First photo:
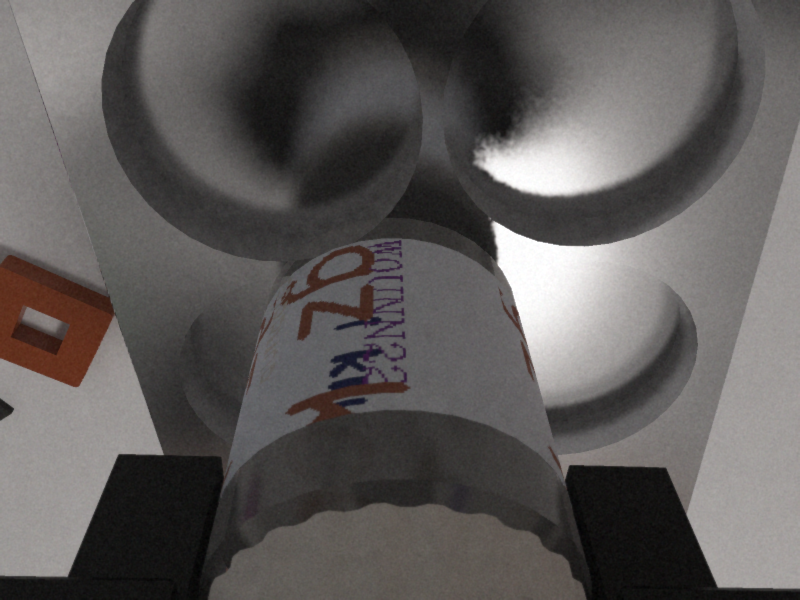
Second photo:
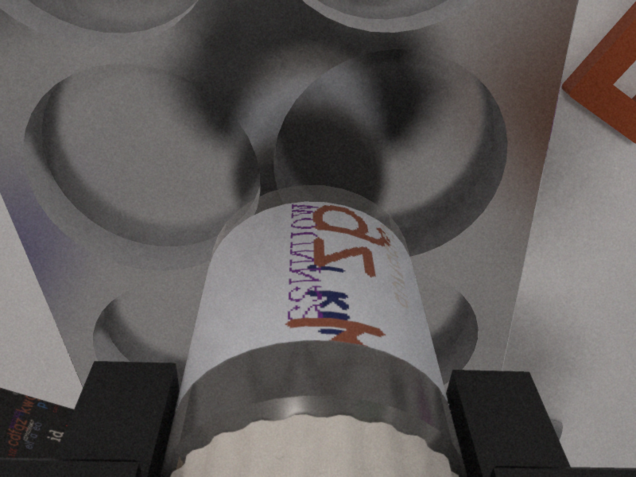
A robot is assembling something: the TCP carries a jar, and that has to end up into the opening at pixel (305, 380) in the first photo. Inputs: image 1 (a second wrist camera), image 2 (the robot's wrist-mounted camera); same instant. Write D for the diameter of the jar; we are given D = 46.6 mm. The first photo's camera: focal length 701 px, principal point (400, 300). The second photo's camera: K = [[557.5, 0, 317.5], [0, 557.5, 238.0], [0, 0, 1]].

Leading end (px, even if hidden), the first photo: (391, 323)
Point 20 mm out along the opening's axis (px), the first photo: (296, 449)
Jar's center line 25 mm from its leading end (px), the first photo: (393, 416)
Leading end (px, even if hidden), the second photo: (310, 266)
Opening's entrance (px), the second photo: (390, 167)
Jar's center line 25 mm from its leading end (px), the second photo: (311, 341)
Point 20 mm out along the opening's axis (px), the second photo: (402, 213)
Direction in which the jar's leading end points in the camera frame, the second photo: [-0.02, -0.57, 0.82]
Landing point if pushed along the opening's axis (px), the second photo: (310, 244)
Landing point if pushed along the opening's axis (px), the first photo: (391, 296)

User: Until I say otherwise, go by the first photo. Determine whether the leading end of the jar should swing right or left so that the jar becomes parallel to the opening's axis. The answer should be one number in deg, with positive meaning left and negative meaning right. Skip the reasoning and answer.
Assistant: 0.0

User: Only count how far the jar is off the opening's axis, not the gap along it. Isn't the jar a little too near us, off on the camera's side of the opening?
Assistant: Yes

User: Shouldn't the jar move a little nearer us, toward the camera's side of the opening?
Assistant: No
